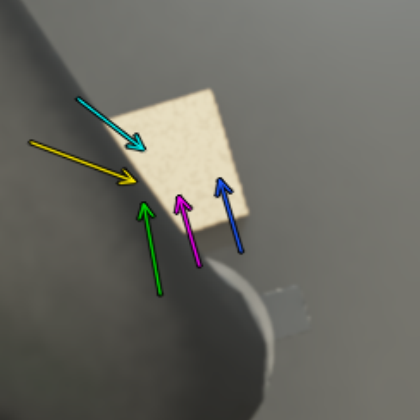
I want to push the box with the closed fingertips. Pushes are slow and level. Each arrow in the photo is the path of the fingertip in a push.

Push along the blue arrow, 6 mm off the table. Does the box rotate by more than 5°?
Yes
